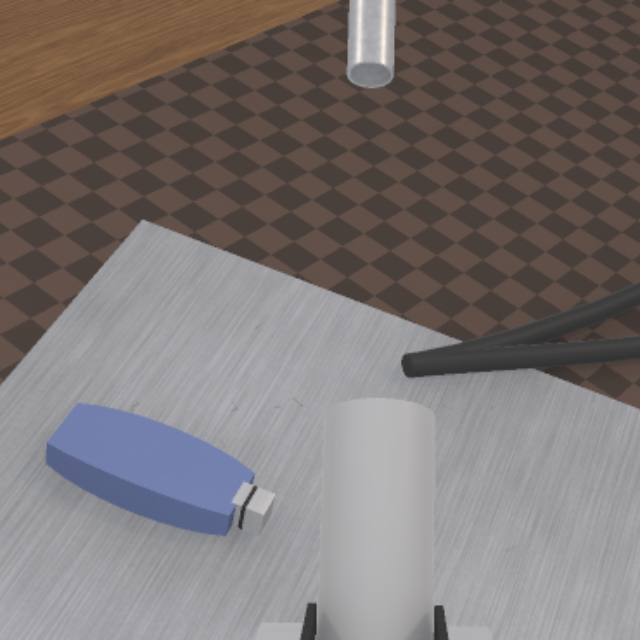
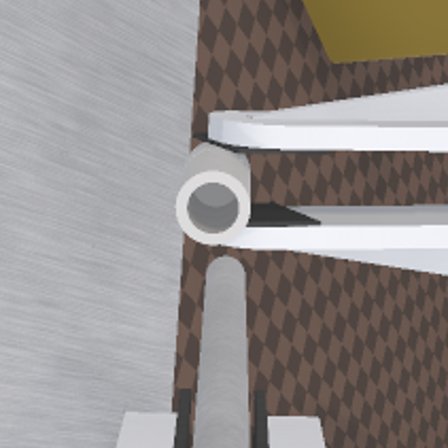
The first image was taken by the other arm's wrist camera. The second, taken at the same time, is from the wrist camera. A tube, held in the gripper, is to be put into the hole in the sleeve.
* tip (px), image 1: x=370, y=74
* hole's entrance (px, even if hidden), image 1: x=379, y=416
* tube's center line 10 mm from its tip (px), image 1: x=372, y=11
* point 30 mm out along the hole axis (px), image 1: x=384, y=208
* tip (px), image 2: x=225, y=275
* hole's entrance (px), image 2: x=213, y=208
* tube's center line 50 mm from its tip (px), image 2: x=223, y=354
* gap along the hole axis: 48.6 mm
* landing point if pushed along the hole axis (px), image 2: x=228, y=221
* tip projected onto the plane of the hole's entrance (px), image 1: x=361, y=408

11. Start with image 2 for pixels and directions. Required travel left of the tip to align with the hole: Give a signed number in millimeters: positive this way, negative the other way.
+3.0

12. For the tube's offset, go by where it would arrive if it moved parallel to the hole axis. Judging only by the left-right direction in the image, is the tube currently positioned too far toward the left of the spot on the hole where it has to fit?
No

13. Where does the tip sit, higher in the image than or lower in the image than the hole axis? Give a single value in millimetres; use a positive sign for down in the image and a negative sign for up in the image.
+2.6

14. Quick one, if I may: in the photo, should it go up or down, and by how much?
Up, 2.6 mm

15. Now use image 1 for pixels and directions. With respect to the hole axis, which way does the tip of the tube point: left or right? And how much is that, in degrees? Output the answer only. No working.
0°
